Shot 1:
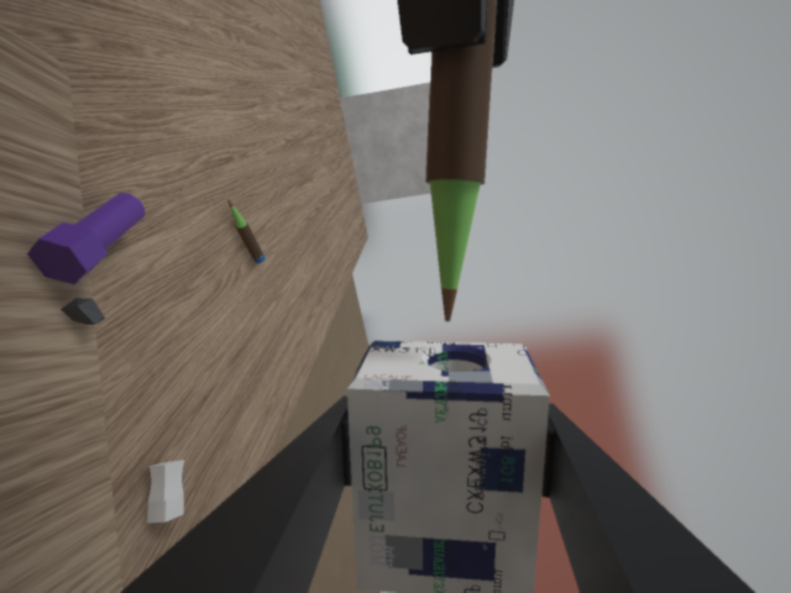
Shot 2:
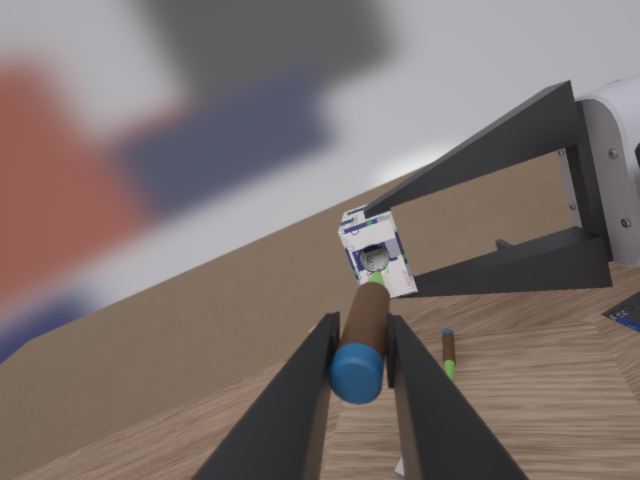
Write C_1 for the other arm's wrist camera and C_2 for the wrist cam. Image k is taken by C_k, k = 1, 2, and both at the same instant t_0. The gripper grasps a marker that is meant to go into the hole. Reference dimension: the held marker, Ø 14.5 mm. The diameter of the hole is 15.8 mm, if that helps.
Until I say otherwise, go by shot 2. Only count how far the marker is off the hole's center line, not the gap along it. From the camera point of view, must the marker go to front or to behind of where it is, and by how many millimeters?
To front, 2.3 mm

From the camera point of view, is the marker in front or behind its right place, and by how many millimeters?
Behind, 2.3 mm

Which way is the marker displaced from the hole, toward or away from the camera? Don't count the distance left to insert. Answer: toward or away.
away

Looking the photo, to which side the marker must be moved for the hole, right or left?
Left

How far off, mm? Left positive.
-1.5 mm

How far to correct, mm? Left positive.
1.5 mm

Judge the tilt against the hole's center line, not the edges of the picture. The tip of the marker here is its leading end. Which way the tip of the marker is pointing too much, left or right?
It points too much to the right.

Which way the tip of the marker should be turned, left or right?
It should be turned to the left.
